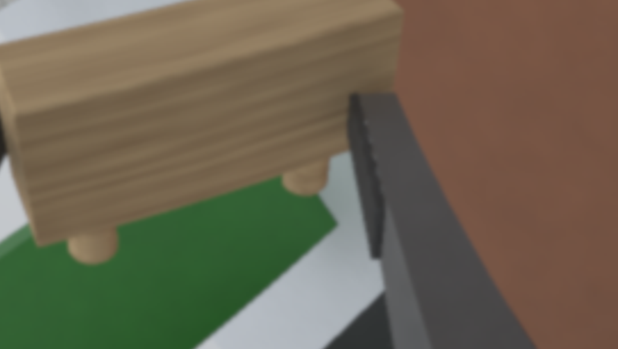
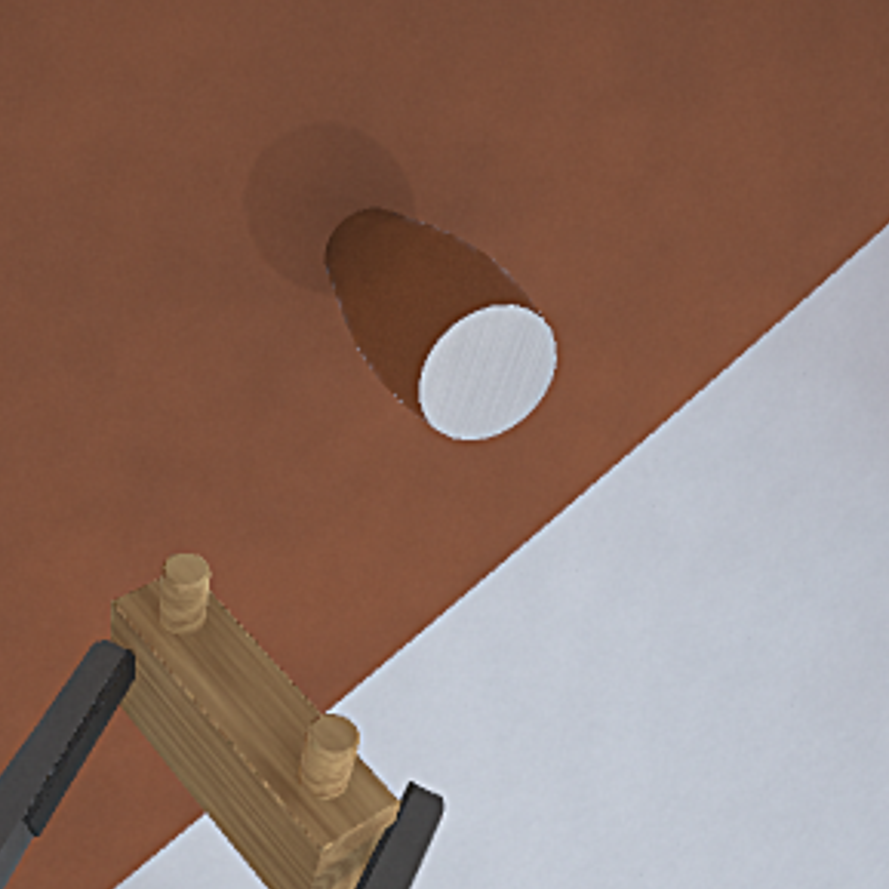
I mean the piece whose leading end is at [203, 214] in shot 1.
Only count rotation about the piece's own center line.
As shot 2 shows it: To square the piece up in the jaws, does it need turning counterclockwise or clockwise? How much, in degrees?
counterclockwise, 26°

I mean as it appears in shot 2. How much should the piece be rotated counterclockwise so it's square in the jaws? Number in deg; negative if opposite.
+26

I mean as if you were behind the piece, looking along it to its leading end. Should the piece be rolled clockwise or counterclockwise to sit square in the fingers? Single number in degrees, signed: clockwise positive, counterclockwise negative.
+26

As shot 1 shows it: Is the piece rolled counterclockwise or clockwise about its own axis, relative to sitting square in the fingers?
counterclockwise
